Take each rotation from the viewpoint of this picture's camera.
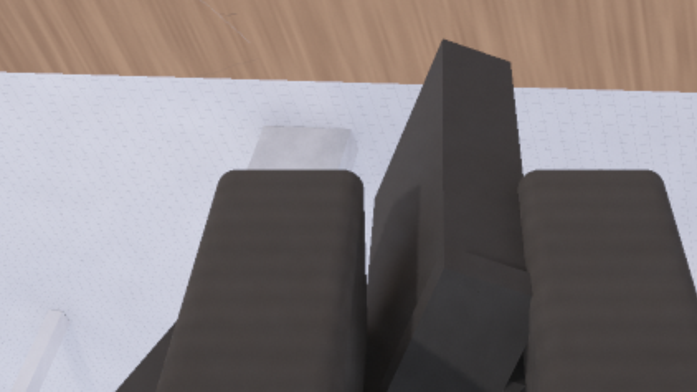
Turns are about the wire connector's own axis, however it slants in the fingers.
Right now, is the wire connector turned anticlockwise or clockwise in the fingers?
clockwise
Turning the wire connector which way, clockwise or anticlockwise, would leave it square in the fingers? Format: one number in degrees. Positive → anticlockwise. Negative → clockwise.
21.0
